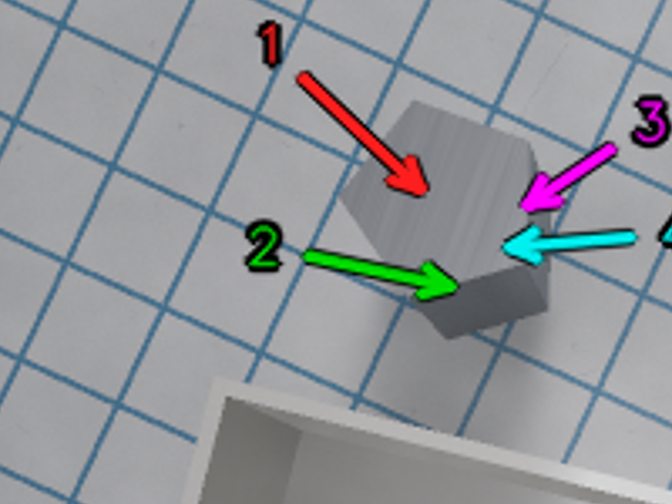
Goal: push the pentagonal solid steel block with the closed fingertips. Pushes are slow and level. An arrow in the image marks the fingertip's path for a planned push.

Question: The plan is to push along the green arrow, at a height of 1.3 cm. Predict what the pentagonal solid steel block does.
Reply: It slides, and turns counterclockwise by about 20° (seen from above).
